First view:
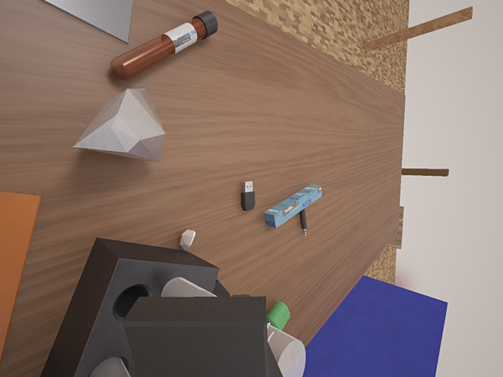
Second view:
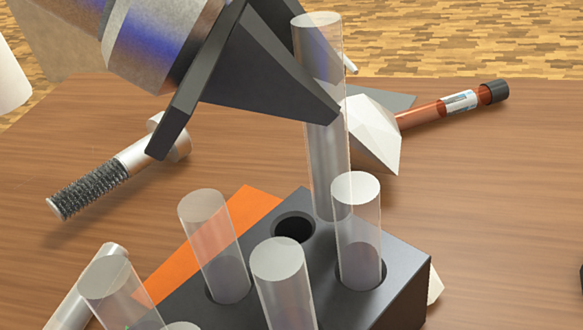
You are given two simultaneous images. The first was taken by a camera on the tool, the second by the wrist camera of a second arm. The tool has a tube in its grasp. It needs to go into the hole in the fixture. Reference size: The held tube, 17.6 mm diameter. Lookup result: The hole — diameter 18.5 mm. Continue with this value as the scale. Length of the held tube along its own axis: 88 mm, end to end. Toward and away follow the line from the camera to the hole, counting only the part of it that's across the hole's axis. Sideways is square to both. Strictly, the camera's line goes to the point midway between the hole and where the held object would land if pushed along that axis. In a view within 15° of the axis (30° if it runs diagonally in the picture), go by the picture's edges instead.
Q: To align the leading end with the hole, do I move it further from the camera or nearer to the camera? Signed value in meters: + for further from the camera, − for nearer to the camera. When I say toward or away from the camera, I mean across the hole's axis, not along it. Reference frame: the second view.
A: 0.0057

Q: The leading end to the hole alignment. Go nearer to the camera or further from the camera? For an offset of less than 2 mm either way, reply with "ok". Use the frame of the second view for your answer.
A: further

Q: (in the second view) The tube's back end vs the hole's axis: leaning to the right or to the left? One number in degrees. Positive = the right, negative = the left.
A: 1

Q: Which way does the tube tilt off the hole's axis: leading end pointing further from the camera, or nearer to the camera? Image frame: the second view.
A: nearer

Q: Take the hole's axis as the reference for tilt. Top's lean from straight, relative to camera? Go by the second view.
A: 6° away from the camera.

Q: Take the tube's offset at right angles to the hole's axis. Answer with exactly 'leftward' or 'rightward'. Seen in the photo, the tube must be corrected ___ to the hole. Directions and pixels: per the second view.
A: leftward

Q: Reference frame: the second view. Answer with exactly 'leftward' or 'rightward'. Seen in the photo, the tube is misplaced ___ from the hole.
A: rightward
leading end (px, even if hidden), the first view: (174, 291)
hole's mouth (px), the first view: (133, 303)
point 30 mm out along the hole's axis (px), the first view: (155, 328)
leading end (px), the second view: (333, 213)
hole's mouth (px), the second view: (292, 227)
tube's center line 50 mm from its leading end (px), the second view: (324, 115)
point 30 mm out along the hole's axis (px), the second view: (283, 181)
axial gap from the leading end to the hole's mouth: 0.0112 m
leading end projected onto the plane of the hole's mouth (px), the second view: (335, 230)
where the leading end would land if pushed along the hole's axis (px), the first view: (166, 284)

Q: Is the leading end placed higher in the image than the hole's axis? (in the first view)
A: yes

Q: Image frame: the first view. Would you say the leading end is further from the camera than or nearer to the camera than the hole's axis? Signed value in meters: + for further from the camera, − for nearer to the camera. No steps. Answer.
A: 0.0082

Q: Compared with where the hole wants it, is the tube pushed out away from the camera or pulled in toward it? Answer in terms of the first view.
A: Pushed out

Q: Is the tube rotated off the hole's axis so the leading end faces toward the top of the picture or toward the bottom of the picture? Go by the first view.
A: down
